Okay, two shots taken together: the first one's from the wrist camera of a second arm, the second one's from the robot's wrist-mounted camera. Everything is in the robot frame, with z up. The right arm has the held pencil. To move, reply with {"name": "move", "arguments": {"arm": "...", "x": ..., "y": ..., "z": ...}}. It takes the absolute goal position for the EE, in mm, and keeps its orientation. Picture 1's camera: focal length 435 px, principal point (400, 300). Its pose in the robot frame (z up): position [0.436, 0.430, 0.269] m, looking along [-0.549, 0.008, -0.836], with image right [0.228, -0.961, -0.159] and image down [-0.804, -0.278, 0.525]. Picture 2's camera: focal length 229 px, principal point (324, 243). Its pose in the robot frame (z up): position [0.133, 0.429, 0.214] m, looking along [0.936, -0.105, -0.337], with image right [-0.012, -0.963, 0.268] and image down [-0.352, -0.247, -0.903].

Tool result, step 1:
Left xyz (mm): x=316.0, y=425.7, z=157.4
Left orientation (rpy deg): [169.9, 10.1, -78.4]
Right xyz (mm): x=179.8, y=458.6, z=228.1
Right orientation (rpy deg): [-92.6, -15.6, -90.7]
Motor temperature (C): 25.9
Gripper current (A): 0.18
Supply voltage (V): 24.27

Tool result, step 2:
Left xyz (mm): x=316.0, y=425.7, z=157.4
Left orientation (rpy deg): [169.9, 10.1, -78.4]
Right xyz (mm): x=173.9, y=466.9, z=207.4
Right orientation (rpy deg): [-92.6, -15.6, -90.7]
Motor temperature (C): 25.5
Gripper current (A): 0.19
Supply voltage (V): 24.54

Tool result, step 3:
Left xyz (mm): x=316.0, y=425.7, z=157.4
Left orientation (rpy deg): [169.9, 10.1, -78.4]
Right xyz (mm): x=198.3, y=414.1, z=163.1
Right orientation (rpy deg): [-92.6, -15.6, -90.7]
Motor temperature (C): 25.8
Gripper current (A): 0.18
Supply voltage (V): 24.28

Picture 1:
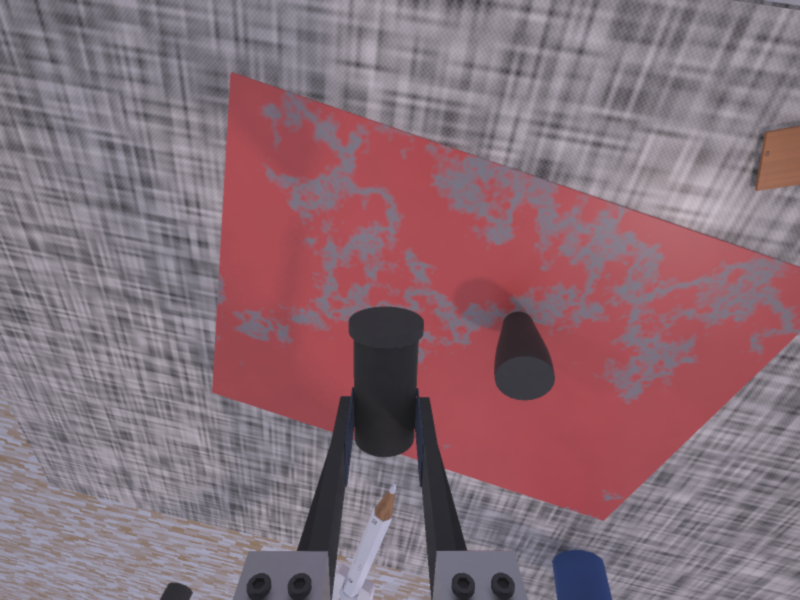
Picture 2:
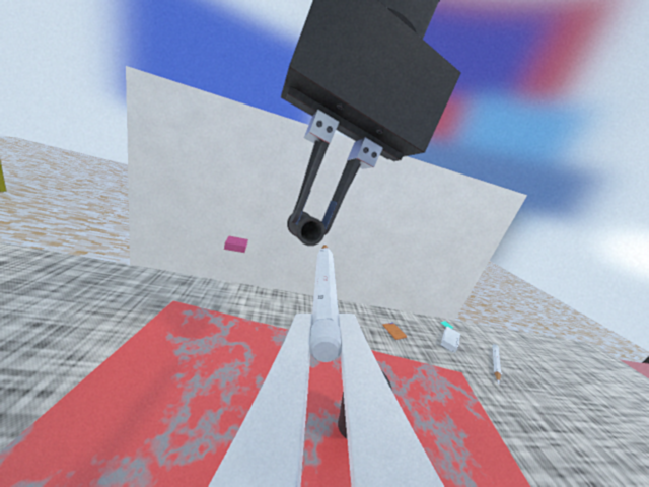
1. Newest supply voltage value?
24.28 V
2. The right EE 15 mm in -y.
{"name": "move", "arguments": {"arm": "right", "x": 198.3, "y": 399.1, "z": 163.1}}
